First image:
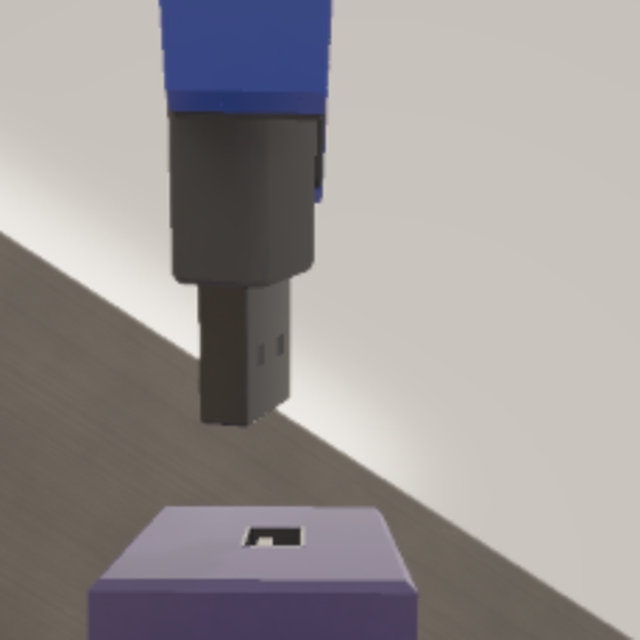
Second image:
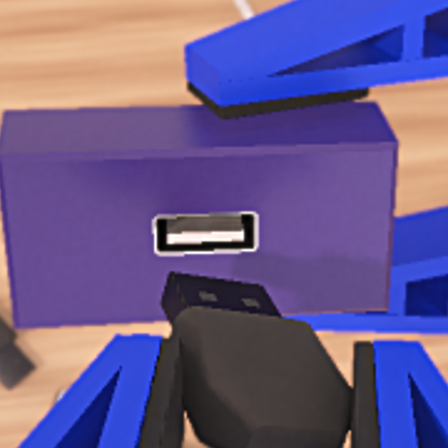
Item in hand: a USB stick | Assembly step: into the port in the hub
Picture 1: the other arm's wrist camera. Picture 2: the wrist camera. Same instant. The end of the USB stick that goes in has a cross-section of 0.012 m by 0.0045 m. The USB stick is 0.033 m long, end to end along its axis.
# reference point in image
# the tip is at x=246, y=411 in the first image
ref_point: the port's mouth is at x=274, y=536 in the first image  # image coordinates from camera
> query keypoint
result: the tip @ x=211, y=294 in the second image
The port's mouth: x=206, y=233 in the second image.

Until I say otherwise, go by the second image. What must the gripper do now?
Swing the USB stick's rear end 10 deg to the left, pivoting on its tip. Roll it 17 deg anticlockwise, as seen from its rear end. Move the USB stick 2 mm toward the viewer. Then guide it straight in.
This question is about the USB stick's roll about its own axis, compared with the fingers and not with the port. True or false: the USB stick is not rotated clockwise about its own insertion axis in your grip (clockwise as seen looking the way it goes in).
False
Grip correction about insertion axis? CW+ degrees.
-17°
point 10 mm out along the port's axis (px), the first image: x=274, y=426
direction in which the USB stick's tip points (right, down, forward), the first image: [-0.02, 0.94, 0.34]
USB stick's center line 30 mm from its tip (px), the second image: x=287, y=434
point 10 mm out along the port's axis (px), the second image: x=211, y=270
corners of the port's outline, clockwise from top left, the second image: x=155, y=217, x=255, y=213, x=255, y=248, x=157, y=253
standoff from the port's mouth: 11 mm
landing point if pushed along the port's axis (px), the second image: x=205, y=251
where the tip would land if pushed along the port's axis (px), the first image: x=246, y=536
